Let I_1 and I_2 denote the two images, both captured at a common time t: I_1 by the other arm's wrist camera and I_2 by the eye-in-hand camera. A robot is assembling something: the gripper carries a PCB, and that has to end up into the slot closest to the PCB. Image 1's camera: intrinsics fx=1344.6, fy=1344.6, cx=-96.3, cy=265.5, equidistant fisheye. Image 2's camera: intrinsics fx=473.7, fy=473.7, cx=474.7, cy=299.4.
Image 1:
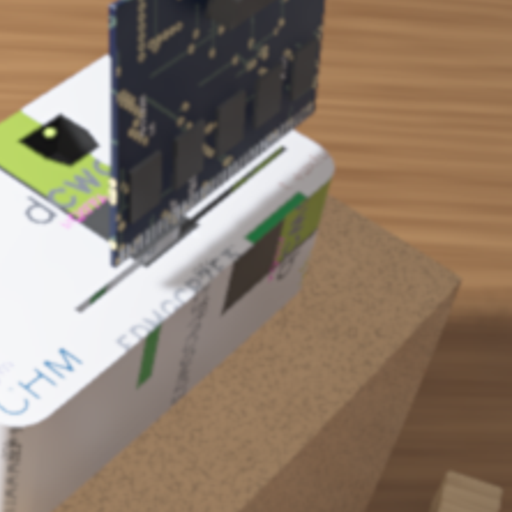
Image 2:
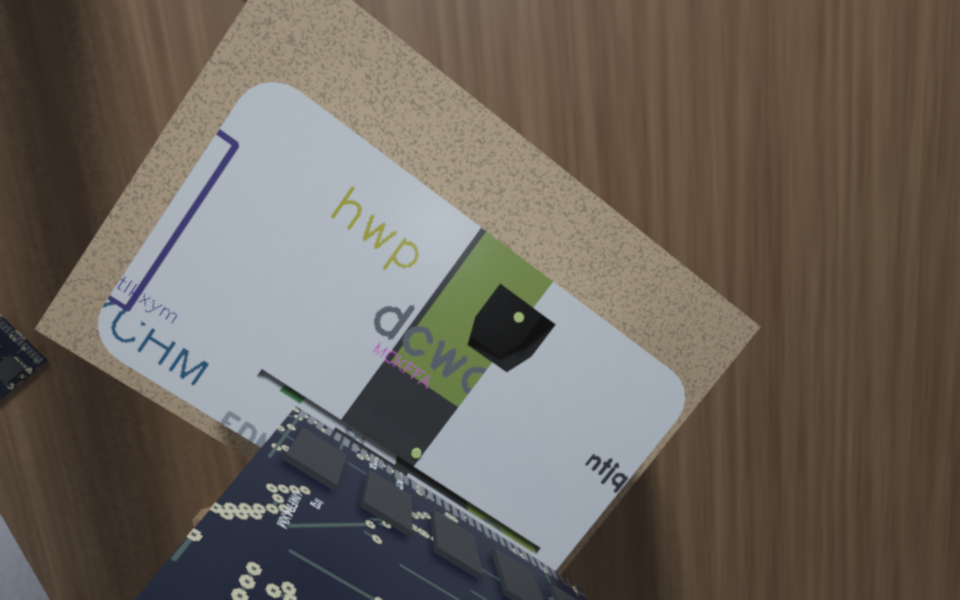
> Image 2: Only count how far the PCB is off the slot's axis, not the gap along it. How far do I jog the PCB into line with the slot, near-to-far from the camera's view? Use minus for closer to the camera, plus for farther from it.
-5.2 mm
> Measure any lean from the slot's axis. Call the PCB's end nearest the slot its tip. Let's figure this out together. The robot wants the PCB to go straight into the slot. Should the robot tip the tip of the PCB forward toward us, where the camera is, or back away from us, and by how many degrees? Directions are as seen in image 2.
Forward toward us, 6 degrees.
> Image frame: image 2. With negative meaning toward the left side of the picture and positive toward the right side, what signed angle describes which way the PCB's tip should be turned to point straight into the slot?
+4°
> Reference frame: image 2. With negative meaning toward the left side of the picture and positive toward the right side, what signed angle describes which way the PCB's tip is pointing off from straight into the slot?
-4°
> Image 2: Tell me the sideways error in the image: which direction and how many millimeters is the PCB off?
Right, 8.3 mm
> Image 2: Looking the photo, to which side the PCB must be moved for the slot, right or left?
Left
